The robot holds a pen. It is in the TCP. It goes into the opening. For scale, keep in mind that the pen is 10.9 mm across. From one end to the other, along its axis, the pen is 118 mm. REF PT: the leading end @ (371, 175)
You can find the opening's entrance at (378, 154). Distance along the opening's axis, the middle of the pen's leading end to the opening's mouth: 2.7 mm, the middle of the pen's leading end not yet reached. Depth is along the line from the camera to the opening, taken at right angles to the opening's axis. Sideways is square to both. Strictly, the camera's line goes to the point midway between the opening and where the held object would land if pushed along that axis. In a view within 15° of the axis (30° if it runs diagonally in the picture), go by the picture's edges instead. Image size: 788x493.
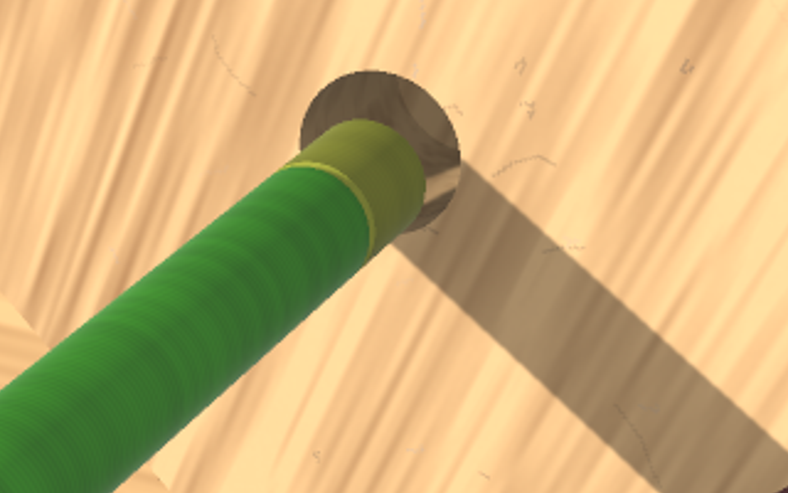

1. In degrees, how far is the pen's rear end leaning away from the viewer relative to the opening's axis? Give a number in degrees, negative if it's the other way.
0
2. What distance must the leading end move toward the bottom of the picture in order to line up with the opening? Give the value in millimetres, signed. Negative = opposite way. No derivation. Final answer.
-1.0
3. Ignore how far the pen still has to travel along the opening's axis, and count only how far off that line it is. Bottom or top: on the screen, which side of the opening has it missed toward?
bottom
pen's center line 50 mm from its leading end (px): (68, 431)
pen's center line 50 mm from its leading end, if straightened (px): (66, 432)
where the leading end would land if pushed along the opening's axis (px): (384, 164)
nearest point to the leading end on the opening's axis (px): (364, 165)
